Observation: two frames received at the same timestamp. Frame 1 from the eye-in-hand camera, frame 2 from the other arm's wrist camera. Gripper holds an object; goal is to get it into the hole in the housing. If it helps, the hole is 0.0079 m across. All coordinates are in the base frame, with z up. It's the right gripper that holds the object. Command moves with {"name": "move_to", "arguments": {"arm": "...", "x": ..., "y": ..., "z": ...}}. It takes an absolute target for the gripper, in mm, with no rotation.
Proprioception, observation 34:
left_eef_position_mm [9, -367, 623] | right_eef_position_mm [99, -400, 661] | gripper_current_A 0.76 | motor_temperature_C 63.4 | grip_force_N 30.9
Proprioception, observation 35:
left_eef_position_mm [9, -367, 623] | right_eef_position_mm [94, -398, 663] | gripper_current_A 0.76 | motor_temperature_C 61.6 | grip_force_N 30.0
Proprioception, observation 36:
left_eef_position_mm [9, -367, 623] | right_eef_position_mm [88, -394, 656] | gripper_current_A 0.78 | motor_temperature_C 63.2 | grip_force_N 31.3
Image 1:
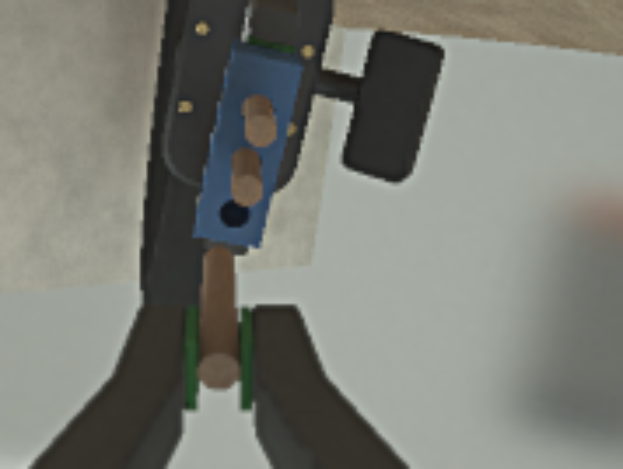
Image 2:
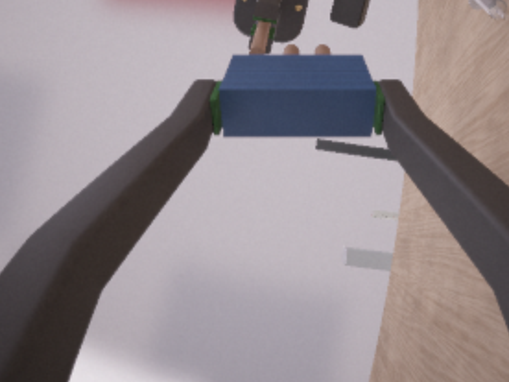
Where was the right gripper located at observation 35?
[94, -398, 663]

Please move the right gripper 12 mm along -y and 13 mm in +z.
{"name": "move_to", "arguments": {"arm": "right", "x": 88, "y": -406, "z": 669}}
